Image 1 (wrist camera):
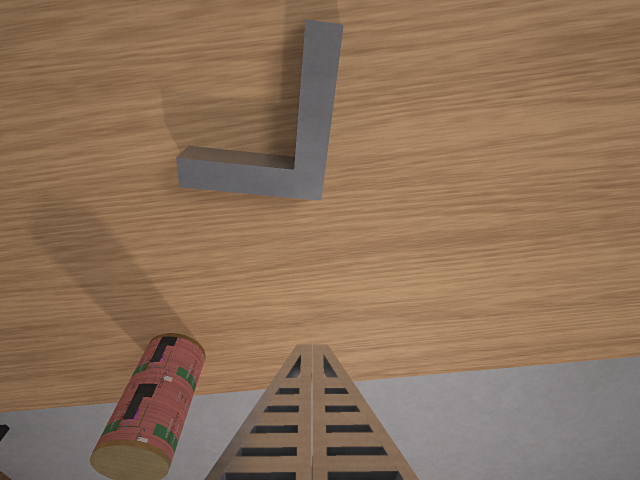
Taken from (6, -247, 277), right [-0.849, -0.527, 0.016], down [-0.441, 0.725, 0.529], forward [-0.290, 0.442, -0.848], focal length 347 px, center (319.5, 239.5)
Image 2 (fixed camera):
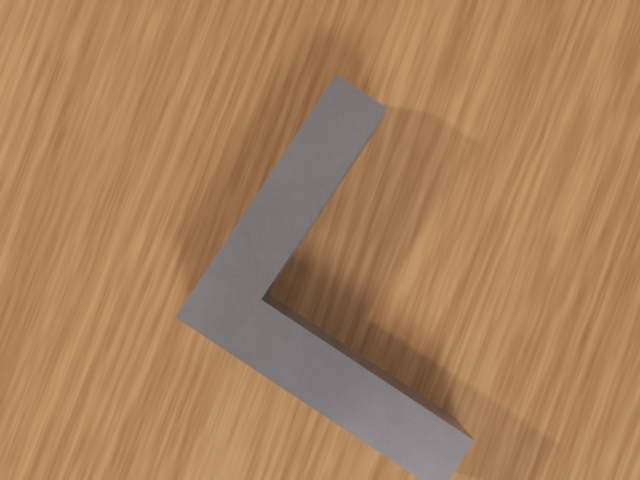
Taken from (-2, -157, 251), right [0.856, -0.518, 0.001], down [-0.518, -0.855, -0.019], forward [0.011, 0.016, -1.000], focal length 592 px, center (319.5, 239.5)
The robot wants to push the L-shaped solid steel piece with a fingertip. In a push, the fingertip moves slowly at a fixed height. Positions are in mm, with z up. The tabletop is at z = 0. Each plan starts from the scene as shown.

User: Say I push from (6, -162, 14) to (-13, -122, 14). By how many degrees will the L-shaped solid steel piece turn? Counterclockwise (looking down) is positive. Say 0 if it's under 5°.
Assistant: 11

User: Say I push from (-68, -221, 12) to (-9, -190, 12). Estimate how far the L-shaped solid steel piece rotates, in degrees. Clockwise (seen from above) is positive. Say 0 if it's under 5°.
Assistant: -18

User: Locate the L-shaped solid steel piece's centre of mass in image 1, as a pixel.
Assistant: (281, 141)

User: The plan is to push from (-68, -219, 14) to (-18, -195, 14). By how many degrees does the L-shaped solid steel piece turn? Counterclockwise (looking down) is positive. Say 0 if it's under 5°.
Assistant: 13

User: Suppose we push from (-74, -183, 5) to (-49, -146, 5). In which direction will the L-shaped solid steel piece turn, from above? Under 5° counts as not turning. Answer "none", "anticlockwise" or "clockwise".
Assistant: clockwise

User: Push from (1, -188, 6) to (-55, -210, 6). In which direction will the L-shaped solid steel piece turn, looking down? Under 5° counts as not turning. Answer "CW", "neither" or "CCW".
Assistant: CW

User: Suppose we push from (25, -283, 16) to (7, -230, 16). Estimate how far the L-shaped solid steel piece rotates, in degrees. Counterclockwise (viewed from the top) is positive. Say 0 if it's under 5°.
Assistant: 0

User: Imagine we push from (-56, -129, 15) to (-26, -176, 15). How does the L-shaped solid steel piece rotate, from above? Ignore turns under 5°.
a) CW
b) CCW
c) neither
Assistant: b

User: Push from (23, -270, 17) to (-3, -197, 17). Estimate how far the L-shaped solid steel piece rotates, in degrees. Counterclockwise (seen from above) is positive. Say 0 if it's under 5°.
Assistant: 0

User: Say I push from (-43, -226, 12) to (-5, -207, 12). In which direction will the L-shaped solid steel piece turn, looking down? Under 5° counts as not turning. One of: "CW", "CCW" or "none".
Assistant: CCW

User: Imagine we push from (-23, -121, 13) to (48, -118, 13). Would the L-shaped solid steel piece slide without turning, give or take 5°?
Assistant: No.

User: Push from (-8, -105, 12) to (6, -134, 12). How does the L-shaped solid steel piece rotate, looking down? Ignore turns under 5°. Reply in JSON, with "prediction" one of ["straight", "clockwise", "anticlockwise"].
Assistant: {"prediction": "clockwise"}

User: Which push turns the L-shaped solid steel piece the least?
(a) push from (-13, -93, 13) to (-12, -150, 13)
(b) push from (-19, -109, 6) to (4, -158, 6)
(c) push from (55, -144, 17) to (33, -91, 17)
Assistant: (a)
